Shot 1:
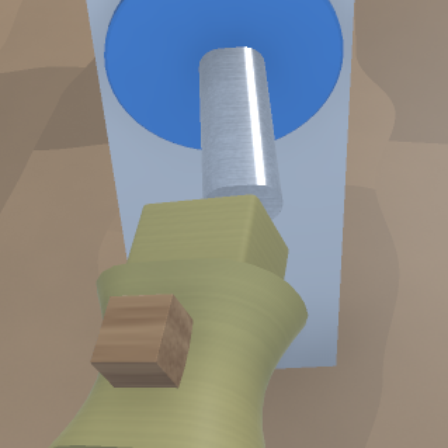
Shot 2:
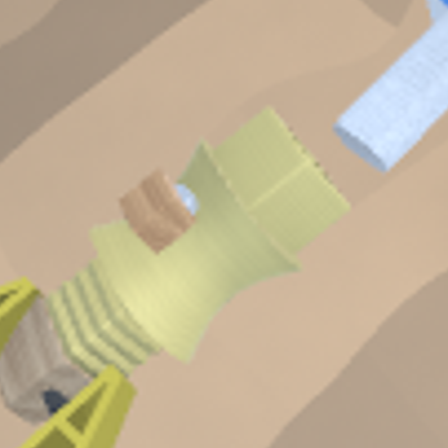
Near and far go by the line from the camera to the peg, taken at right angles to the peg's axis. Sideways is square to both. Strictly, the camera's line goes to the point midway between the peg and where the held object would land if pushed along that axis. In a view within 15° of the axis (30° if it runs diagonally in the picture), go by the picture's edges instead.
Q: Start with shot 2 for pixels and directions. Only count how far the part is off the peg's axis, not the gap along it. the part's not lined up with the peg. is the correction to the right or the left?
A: to the right
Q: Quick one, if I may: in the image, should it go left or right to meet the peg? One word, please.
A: right
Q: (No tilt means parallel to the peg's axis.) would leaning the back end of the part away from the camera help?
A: no
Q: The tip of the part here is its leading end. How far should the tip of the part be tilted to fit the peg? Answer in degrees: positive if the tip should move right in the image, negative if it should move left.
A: -6°
